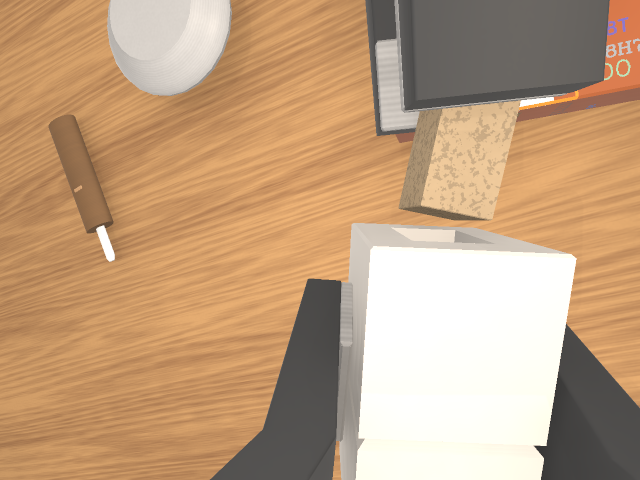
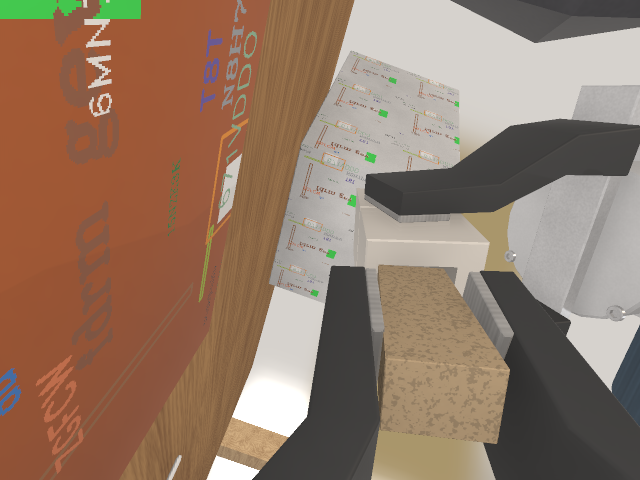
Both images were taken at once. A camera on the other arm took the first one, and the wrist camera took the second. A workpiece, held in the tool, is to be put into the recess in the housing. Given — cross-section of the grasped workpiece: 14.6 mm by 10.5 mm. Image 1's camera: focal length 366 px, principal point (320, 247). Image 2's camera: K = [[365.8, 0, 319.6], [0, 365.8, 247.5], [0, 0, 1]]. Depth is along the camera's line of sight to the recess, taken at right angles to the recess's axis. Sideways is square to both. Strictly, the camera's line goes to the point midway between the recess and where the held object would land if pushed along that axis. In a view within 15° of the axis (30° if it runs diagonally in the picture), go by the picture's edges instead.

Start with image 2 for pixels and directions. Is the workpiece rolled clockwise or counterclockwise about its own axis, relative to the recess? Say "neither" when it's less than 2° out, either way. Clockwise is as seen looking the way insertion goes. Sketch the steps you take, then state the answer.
Across its tip, its midline runs from (376, 285) to (440, 290)
Matched to the recess, that would run from (376, 285) to (440, 290)
So it's rolled about 0°
Answer: neither
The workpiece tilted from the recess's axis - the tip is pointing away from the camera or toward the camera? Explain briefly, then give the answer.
If it were straight, the workpiece would be seen about 31° from end-on
It's seen about 21° from end-on
Its tail end leans 31 - 21 = 10° toward the camera, so its tip points away from the camera
Answer: away
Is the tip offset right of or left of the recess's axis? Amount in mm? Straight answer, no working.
left, 2.9 mm
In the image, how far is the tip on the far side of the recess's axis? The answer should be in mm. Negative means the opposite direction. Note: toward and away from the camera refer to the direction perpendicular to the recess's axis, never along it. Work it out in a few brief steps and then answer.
Image 2: tip at (408, 287), recess at (421, 287)
Image 1: tip at (439, 214), recess at (436, 234)
Let g be the gap along the axis, d the offset away from image 2's camera, and s the offset to the right in image 2
s ≈ -2.9 mm
In image 2 it looks -0.9 mm out along the axis: 0.53 g + 0.85 d + 0.03 s = -0.9
In image 1 it looks 3.4 mm out along the axis: 0.99 g - 0.08 d - 0.08 s = 3.4
Solving: g = 3.0 mm, d = -2.8 mm
Answer: -2.8
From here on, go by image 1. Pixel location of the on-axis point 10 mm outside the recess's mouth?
(443, 168)
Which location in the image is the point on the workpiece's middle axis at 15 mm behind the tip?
(460, 121)
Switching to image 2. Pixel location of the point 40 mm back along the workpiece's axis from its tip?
(440, 395)
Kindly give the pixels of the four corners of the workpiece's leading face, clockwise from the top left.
(378, 264), (443, 268), (438, 311), (375, 306)
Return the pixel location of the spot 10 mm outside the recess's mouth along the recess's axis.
(431, 310)
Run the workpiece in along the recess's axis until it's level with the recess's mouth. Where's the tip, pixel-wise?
(406, 281)
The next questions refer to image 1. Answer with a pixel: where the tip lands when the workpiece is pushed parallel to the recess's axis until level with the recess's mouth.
(437, 232)
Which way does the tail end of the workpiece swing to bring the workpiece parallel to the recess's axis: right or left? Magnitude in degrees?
left, 7°
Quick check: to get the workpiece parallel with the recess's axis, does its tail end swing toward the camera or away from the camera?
toward
